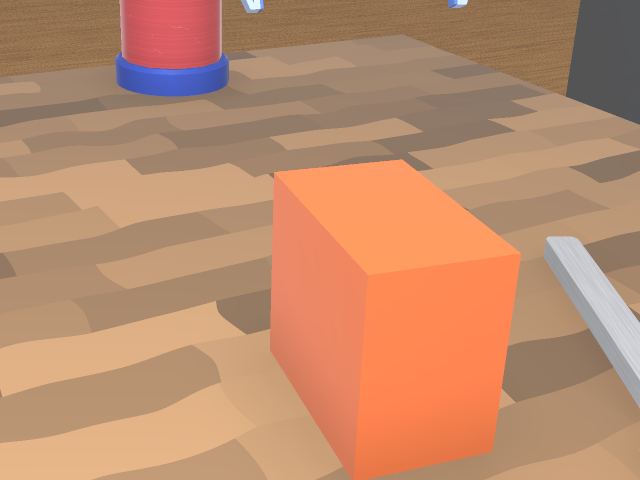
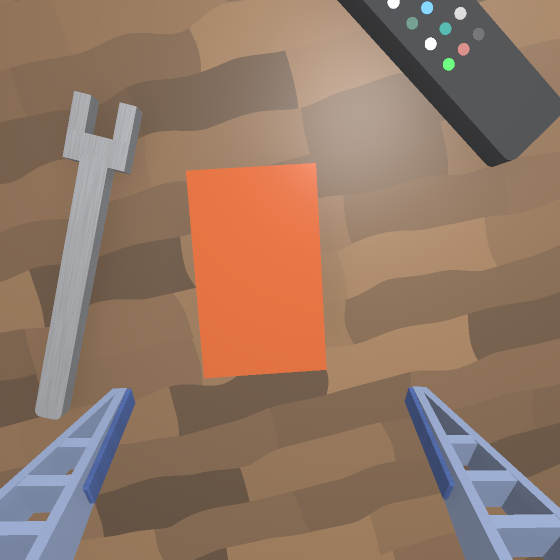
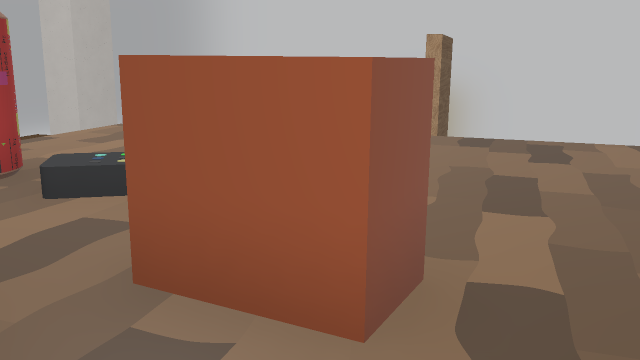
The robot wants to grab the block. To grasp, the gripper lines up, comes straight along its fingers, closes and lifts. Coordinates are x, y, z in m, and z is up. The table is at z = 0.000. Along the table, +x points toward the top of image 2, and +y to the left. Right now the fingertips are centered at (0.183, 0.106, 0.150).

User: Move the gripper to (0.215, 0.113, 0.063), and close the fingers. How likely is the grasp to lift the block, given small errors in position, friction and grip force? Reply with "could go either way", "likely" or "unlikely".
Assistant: likely

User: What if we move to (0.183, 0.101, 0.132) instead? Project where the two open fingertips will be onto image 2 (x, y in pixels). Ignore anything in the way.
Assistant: (173, 370) and (401, 370)

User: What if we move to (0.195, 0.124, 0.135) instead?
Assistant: (91, 334) and (332, 334)

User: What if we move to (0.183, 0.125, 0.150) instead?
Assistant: (60, 396) and (335, 394)
